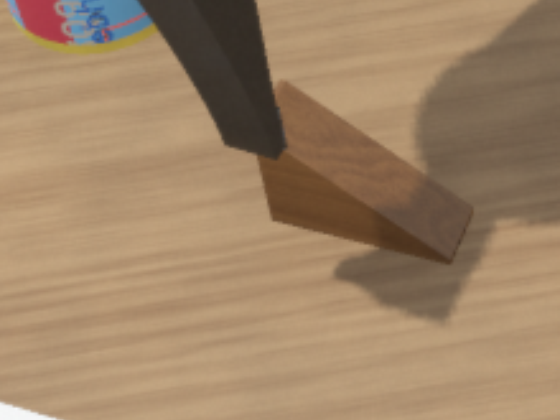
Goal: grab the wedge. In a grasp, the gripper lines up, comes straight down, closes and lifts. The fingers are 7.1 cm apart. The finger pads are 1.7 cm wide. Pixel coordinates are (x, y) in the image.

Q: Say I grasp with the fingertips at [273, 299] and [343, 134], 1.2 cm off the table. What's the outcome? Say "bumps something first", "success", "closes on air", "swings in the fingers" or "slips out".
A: success
